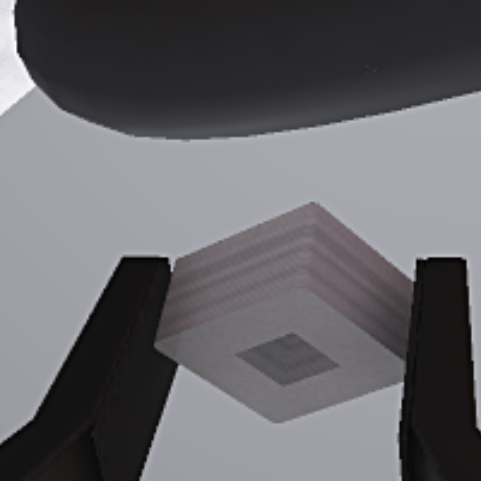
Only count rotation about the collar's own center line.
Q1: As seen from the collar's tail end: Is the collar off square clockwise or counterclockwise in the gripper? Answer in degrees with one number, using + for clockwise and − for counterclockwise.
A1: -32
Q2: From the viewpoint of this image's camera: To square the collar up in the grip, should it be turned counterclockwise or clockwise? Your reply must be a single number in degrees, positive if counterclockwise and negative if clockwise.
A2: -32
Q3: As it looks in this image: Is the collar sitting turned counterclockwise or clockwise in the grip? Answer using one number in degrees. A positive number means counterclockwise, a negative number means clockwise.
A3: +32
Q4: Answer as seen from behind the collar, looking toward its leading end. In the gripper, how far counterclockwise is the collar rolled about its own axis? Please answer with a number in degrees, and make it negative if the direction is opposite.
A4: +32
